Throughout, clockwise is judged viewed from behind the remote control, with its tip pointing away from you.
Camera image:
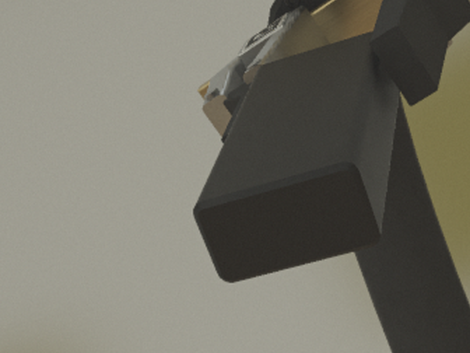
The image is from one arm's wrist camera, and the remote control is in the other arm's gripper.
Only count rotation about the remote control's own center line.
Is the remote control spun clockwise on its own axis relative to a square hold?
no
